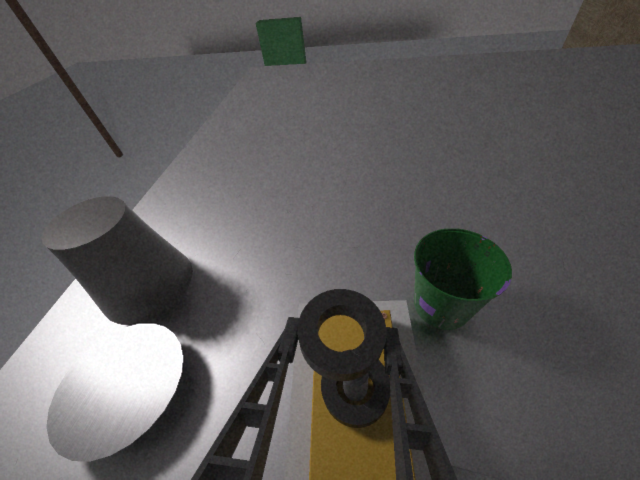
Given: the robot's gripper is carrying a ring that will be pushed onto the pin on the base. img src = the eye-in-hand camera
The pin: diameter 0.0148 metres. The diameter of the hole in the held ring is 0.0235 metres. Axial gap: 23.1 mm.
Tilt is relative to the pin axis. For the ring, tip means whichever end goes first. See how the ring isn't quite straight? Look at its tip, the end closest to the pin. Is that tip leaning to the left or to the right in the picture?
Left
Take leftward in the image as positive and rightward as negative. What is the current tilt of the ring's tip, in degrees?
4°
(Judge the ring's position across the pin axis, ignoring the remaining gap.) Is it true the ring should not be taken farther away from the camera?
Yes
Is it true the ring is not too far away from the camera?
No
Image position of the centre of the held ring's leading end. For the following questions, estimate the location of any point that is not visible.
[341, 336]
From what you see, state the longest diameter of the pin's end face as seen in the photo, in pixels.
21
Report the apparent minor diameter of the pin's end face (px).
20
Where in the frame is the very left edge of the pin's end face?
[345, 371]
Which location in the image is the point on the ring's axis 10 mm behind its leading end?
[341, 328]
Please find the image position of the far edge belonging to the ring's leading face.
[339, 299]
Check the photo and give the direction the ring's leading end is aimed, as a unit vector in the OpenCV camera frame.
[0.01, 0.66, 0.76]
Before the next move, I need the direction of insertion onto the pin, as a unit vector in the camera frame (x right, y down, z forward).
[0.08, 0.66, 0.75]
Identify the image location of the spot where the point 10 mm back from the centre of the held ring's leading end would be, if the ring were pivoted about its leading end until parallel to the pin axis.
[340, 327]
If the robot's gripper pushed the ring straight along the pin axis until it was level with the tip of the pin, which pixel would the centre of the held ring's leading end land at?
[342, 353]
